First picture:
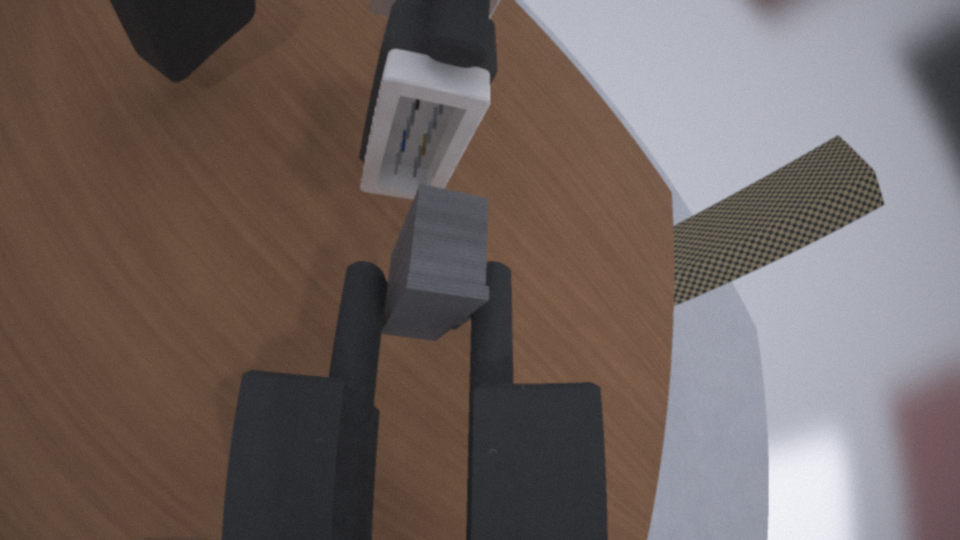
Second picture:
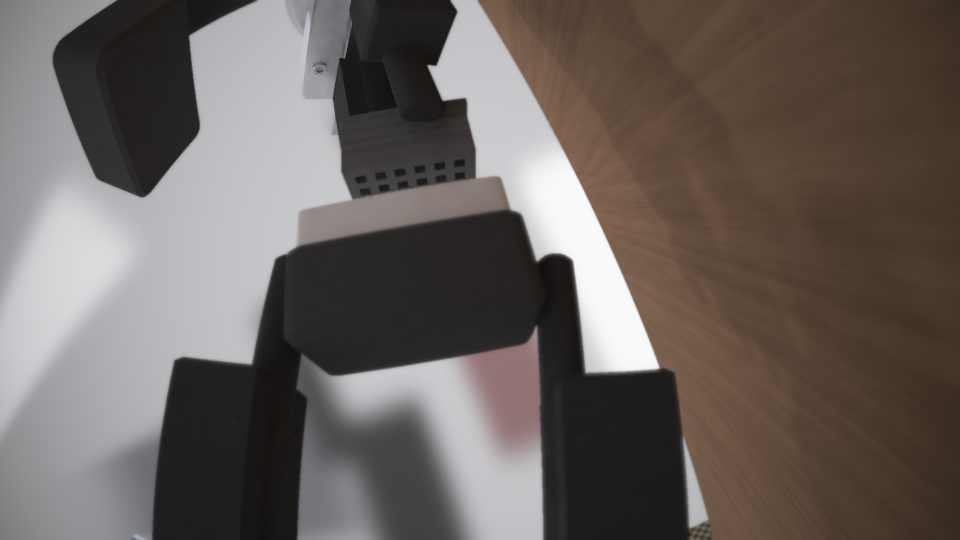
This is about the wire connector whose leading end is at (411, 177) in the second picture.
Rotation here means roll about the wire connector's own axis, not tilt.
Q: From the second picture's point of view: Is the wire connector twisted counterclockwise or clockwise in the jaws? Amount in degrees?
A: counterclockwise, 21°
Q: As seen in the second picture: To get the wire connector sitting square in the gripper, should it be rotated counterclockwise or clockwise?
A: clockwise
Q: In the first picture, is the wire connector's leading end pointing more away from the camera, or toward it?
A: away
